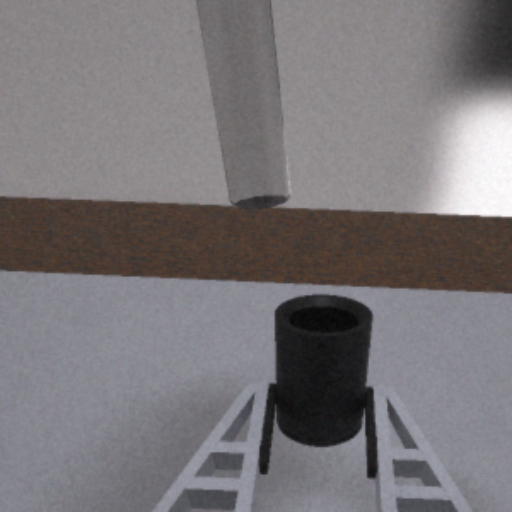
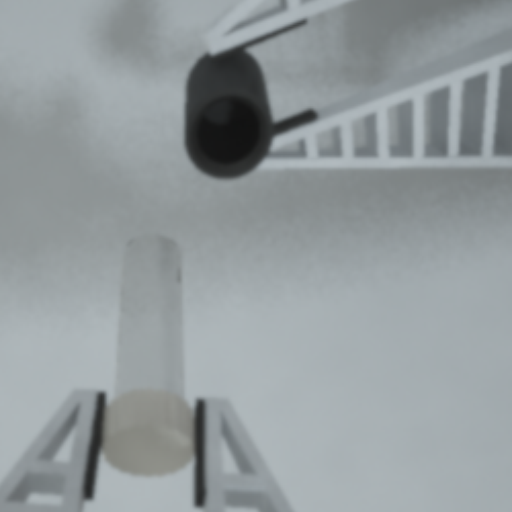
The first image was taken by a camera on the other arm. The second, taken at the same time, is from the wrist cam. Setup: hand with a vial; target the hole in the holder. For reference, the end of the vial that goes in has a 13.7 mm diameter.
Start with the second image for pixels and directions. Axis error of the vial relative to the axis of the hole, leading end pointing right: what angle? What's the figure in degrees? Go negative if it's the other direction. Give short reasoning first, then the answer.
Leading end at [152, 256]
50 mm back along its center line: [148, 428]
If it were straight, that would be at [139, 410]
The difference has a component of 8.3 px right
At about 5.45 px/mm, that's 8.3 / 5.45 = 1.5 mm
Its rear end leans asin(1.5 / 50) = 2° that way, so its leading end points left
Answer: -2

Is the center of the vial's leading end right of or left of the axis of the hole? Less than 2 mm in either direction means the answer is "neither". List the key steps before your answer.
Leading end at [152, 256], hole at [228, 136]
Gap along the axis ≈ 16.4 mm
Pushed straight in, it lands at [155, 219]
Its miss has a component of 72.2 px left
Scale that way ≈ 4.21 px/mm
Offset = 72.2 / 4.21 = 17.1 mm
Answer: left

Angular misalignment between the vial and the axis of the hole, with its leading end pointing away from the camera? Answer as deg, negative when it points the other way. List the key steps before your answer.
If it were straight, the vial would be seen about 32° from end-on
It's seen about 38° from end-on
Its rear end leans 38 - 32 = 6° away from the camera, so its leading end points toward the camera
Answer: -6

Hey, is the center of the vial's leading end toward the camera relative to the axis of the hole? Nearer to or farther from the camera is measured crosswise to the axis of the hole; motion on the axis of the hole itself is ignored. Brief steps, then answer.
The second image: leading end at [152, 256], hole at [228, 136]
The first image: leading end at [261, 202], hole at [323, 313]
Let g be the gap along the axis, d the offset away from the second image's camera, and s the offset to the right in the second image
s ≈ -17.2 mm
In the second image it looks 22.6 mm out along the axis: 0.39 g + 0.91 d + 0.13 s = 22.6
In the first image it looks 24.0 mm out along the axis: 0.91 g + 0.11 d - 0.4 s = 24.0
Solving: g = 16.4 mm, d = 20.3 mm
Answer: no

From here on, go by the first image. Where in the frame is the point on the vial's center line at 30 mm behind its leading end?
[238, 36]

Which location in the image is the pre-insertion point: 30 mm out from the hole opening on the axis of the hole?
[329, 152]

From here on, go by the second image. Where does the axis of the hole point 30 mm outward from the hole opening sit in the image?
[234, 202]

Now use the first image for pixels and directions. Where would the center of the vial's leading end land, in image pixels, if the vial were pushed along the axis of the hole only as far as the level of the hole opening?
[263, 273]

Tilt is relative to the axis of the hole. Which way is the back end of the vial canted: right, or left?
It's canted left.

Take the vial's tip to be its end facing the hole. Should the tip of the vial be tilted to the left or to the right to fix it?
The tip should be tilted to the left.
